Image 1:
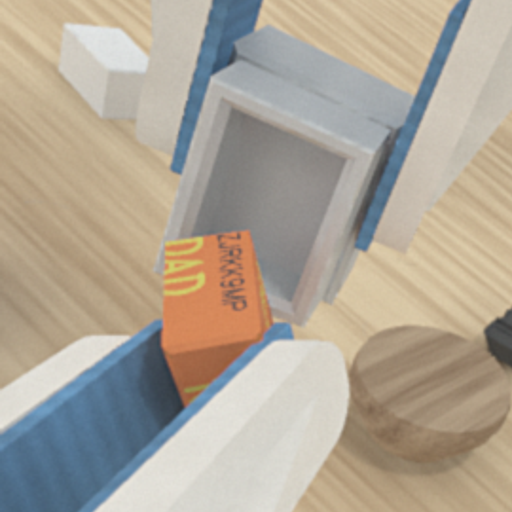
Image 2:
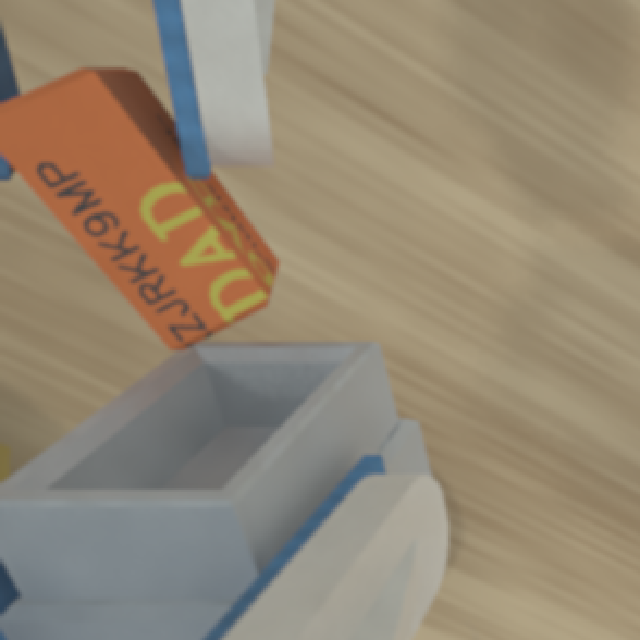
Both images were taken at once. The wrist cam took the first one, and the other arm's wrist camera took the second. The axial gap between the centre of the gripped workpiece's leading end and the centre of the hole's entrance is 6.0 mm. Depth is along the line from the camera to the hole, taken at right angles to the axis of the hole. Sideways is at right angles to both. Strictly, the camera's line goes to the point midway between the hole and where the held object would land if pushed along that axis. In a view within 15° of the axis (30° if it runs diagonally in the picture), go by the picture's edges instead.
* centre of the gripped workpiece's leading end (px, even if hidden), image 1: [226, 293]
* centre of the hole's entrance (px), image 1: [260, 214]
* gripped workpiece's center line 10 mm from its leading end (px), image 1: [229, 341]
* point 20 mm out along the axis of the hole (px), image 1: [193, 286]
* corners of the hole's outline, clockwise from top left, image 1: [228, 109], [344, 161], [288, 306], [179, 264]
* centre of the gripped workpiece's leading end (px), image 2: [234, 306]
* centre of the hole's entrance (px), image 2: [206, 409]
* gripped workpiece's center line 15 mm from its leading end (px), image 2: [119, 161]
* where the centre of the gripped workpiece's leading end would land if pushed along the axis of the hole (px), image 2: [253, 363]
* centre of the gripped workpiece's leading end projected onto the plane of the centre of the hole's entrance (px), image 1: [244, 272]

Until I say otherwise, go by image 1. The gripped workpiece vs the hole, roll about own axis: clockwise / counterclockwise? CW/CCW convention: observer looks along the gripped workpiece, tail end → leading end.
counterclockwise

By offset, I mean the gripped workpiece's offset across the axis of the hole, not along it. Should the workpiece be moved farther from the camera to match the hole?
No

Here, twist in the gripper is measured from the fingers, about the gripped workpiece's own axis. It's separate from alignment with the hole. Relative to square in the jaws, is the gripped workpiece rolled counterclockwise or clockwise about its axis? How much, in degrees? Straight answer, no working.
6° clockwise

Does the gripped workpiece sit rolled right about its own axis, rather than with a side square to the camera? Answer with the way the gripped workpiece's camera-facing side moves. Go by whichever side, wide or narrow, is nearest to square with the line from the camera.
no

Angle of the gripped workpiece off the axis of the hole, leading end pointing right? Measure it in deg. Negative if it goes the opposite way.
-21

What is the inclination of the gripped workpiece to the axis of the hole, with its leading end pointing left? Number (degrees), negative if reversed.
+21

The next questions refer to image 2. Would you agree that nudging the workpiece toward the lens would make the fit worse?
No

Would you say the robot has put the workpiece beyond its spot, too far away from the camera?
Yes
